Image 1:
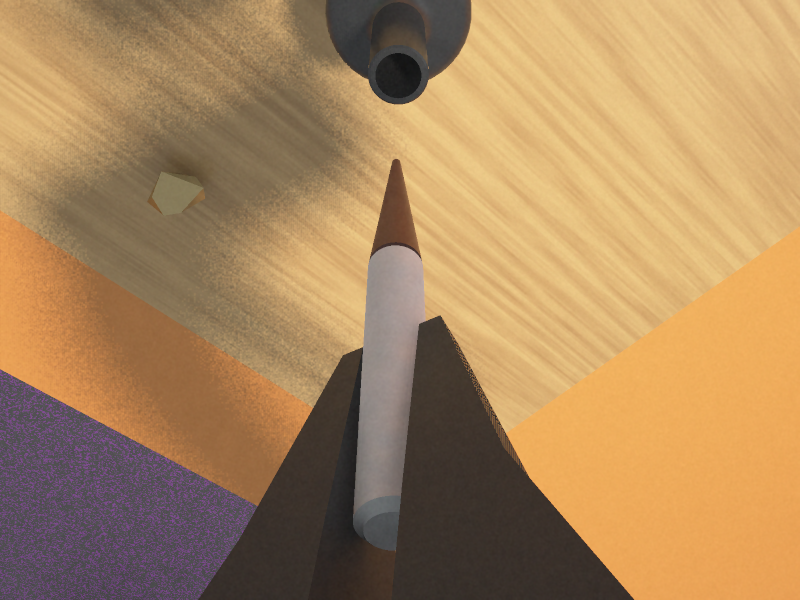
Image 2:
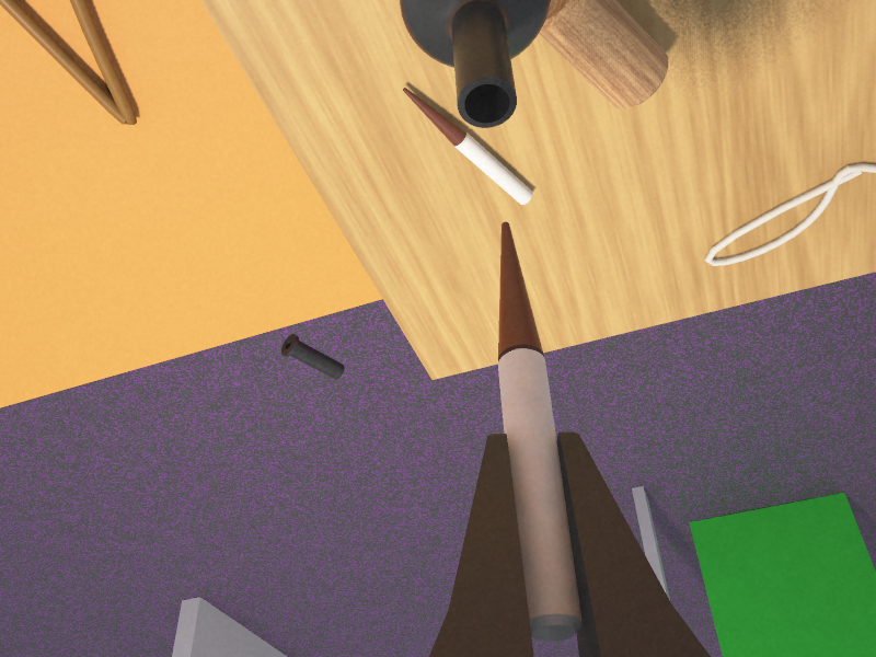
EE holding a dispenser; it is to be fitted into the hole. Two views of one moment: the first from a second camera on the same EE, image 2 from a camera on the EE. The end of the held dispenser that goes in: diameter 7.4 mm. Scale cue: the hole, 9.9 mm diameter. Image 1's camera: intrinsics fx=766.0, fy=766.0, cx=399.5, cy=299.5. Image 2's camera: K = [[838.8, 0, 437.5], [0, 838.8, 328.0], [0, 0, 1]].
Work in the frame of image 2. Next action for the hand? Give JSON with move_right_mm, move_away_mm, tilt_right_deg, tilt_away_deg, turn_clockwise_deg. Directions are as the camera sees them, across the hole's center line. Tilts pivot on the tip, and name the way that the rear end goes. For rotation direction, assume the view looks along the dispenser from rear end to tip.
{"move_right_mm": -0.8, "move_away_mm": 0.6, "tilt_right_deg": 0, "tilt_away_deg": 0, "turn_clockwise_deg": 0}
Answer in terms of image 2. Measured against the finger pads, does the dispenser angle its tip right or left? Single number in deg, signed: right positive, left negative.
0
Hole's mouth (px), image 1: (398, 76)
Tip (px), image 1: (396, 162)
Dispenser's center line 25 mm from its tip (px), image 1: (395, 238)
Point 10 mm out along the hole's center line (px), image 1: (398, 93)
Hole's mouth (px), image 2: (487, 104)
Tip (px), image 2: (505, 224)
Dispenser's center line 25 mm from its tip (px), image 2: (517, 325)
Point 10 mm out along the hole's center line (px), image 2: (490, 131)
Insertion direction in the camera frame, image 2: [-0.03, -0.75, 0.66]
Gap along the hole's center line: 40.0 mm
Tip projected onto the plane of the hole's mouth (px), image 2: (490, 101)
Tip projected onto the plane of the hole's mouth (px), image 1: (396, 80)
